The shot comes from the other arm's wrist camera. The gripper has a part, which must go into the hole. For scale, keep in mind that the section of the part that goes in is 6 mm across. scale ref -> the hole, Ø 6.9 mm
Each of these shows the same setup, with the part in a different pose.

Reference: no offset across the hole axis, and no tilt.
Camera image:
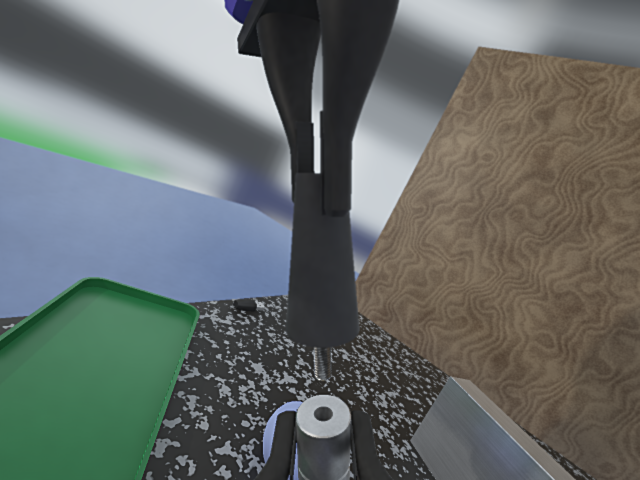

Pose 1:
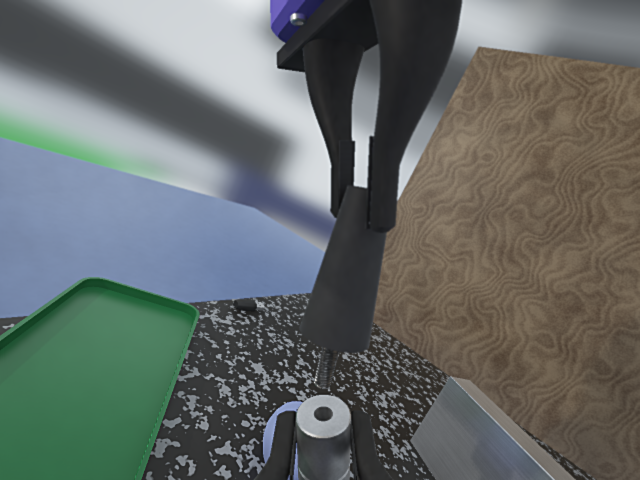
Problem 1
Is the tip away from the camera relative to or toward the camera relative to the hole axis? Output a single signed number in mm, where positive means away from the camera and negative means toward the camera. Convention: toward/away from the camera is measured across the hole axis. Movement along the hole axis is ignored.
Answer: -0.1

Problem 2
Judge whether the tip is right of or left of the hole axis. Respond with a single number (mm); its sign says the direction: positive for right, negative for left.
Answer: -0.3

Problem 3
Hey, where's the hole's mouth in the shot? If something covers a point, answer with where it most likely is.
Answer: (323, 413)

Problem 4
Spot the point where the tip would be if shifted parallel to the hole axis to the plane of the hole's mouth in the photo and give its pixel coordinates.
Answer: (322, 414)

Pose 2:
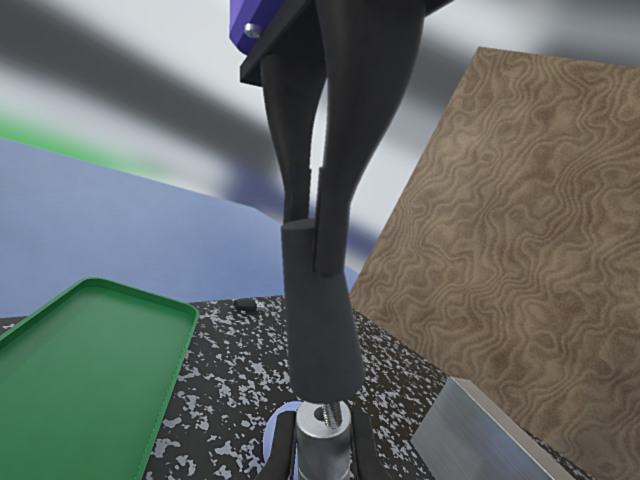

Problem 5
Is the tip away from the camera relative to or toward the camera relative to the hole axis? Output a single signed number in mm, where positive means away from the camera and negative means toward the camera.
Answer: -6.4

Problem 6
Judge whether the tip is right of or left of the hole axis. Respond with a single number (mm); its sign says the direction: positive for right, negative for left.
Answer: 3.5

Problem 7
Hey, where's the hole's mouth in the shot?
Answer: (323, 413)

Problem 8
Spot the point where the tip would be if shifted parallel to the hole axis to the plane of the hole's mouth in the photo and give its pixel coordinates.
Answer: (333, 428)

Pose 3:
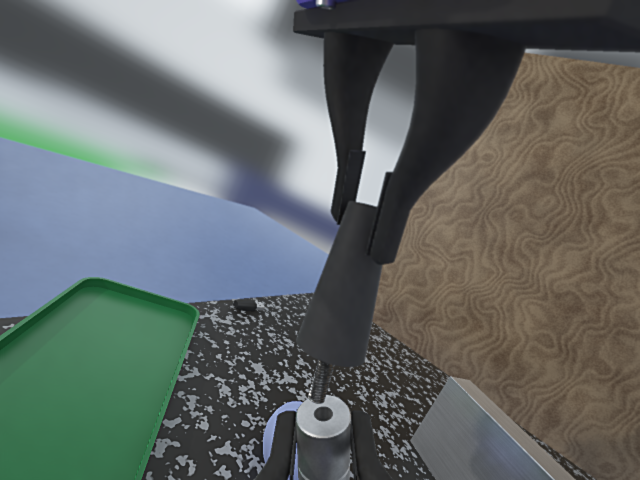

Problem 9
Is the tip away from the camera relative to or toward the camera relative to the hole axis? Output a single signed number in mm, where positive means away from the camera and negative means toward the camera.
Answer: -2.2

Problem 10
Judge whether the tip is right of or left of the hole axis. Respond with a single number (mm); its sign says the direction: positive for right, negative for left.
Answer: -2.4

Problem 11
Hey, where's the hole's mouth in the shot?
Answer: (323, 413)

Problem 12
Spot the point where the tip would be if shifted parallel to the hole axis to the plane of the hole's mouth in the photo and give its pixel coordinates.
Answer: (316, 418)

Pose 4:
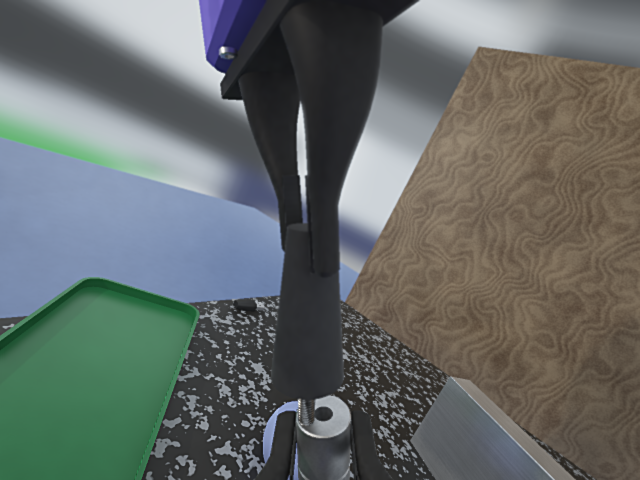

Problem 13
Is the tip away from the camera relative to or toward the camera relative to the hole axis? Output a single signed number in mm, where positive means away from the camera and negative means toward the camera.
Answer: -2.7

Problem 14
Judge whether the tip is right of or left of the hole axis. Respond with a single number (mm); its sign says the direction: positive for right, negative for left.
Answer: -6.1

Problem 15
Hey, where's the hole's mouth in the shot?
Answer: (323, 413)

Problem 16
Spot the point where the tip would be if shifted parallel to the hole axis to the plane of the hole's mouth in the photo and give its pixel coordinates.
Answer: (306, 420)

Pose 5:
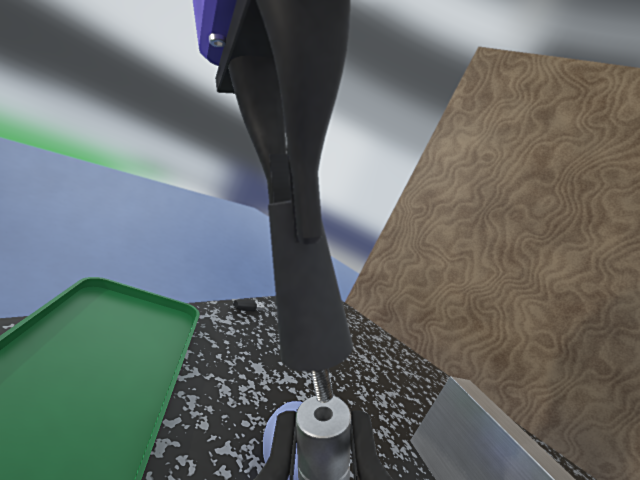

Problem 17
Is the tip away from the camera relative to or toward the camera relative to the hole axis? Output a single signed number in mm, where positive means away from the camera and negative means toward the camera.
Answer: -1.5

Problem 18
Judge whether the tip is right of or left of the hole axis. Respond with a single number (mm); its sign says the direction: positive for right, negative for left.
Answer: 0.6

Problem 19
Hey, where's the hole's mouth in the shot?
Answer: (323, 413)

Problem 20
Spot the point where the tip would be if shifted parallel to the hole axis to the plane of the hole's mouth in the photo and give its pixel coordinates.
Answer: (325, 417)
